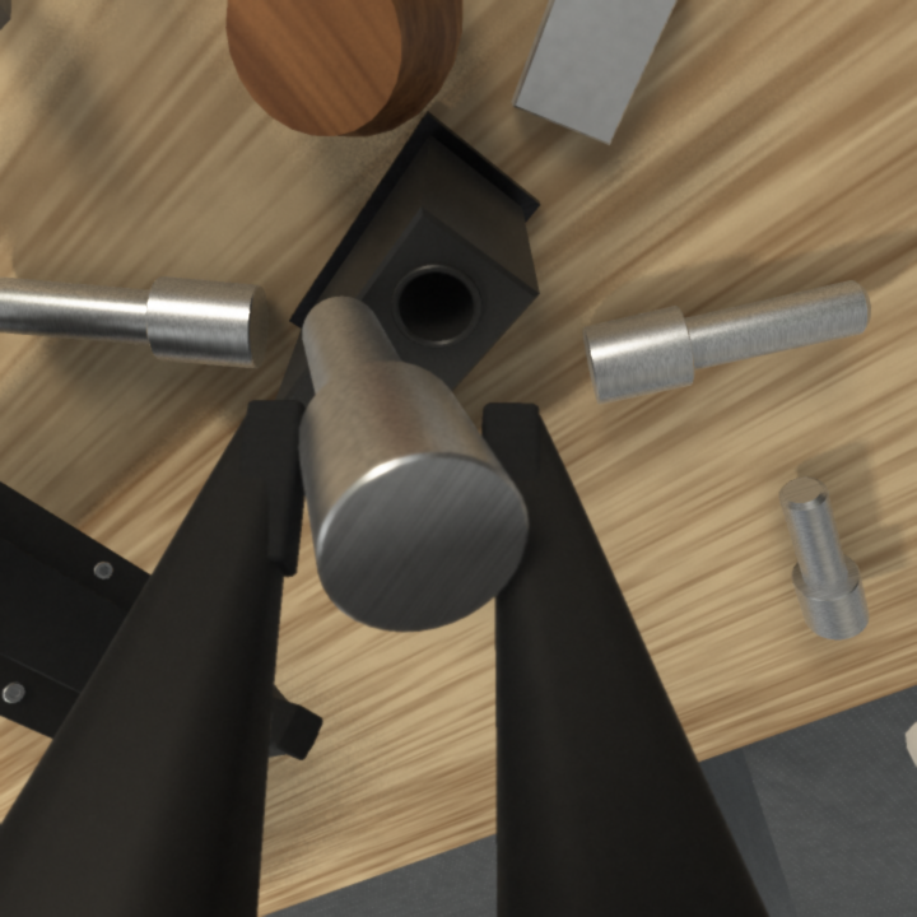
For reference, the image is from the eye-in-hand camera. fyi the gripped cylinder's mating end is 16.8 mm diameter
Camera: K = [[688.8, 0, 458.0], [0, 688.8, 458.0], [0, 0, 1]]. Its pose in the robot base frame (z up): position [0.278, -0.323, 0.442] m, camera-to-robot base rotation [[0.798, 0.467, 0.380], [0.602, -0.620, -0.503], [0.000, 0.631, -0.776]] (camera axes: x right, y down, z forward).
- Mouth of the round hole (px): (436, 309)
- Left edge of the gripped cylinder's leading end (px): (311, 328)
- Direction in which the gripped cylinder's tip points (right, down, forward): [-0.27, -0.47, 0.84]
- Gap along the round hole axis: 7.6 mm
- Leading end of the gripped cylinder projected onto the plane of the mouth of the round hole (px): (345, 315)
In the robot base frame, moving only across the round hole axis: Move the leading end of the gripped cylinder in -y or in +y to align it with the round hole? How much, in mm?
13.8 mm +y
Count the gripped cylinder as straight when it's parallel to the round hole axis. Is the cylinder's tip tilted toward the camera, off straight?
No.
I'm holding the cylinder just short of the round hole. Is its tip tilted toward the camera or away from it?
Away from the camera.
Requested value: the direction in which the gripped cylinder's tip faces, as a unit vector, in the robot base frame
[-0.11, -0.30, -0.95]
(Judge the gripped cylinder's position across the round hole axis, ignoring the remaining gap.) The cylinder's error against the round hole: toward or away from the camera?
Away
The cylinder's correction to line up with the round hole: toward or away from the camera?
Toward
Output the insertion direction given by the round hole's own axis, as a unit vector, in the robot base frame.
[0.00, 0.00, -1.00]
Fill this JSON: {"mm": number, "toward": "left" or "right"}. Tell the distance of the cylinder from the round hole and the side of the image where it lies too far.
{"mm": 20.0, "toward": "left"}
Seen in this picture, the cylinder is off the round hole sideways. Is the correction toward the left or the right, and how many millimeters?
Toward the right, 20.0 mm
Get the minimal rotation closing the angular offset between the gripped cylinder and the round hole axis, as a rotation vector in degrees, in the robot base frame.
[17, -6, 0]
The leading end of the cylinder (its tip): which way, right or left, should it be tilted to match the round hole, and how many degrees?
Right, 13°
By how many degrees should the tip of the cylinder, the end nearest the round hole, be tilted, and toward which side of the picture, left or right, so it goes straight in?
13° to the right
